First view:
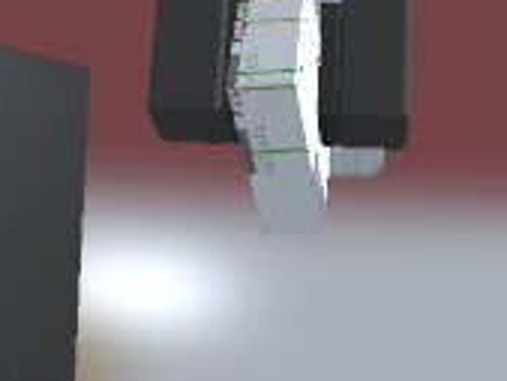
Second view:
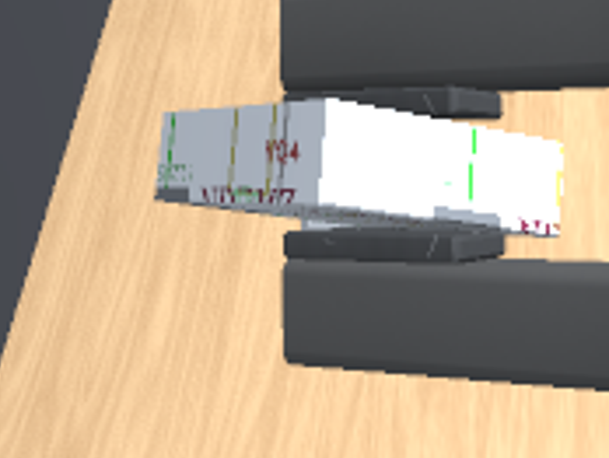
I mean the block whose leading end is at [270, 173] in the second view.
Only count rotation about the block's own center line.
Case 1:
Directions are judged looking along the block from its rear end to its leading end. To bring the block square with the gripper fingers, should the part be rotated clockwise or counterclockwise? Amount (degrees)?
7.1° counterclockwise

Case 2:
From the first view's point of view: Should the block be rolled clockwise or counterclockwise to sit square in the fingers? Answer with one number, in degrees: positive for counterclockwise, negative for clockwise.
-7.1
